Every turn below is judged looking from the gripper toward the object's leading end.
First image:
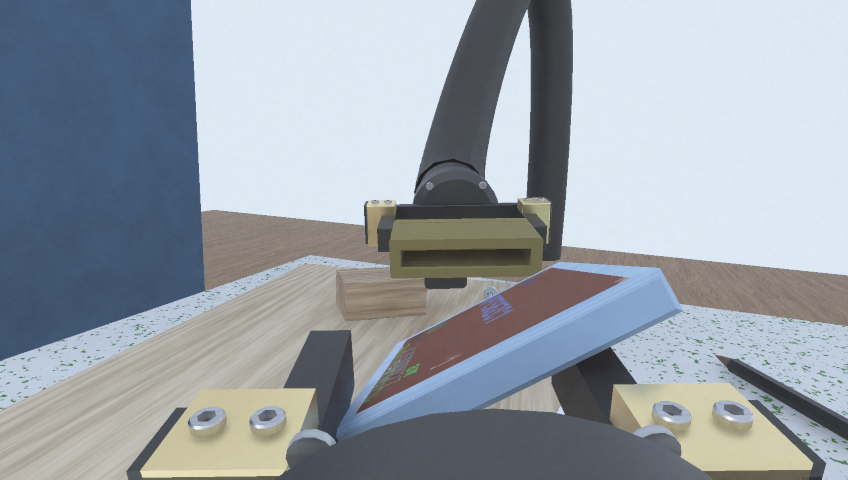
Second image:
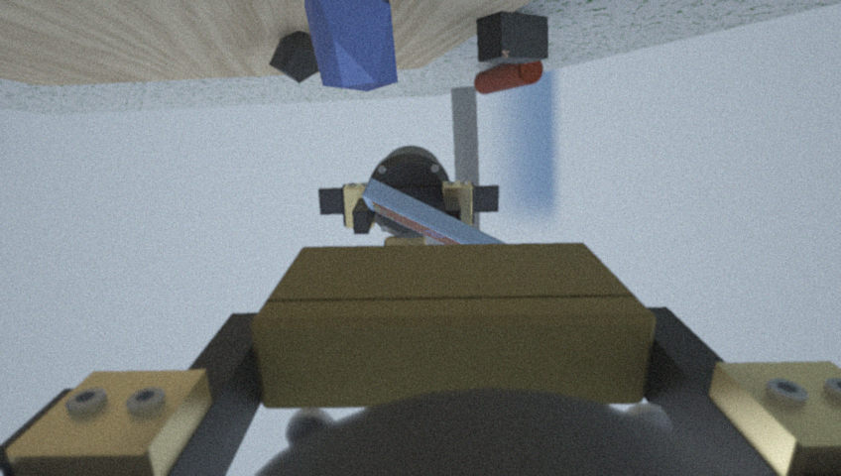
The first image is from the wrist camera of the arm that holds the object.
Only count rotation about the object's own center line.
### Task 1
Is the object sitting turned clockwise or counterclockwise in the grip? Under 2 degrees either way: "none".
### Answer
counterclockwise
